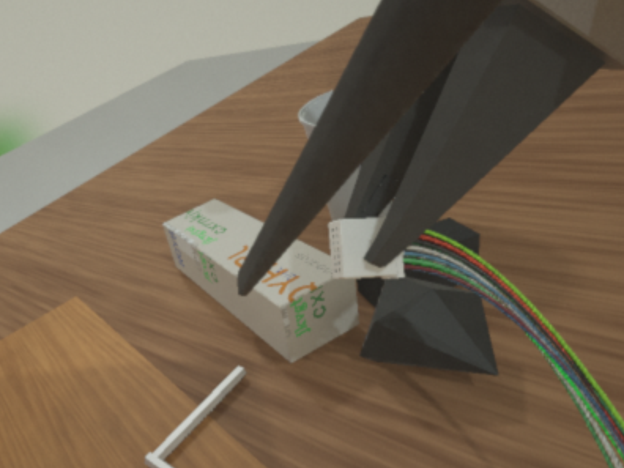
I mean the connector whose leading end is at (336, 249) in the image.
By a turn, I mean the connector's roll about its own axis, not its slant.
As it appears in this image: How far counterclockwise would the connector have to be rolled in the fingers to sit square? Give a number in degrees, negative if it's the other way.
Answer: -28
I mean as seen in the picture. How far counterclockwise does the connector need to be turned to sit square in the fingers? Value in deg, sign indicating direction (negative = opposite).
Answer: -28
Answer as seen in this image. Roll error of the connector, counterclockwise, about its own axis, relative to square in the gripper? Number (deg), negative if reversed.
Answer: 28
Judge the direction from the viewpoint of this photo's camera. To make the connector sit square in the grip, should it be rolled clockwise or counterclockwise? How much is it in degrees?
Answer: 28 deg clockwise
